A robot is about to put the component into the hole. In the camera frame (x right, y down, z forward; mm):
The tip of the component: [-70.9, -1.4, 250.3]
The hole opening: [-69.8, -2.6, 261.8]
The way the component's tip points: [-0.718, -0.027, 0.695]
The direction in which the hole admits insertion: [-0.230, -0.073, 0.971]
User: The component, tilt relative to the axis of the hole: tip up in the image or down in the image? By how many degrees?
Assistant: 1° down
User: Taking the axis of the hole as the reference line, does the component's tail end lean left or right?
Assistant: Right
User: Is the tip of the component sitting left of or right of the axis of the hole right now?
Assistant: Left
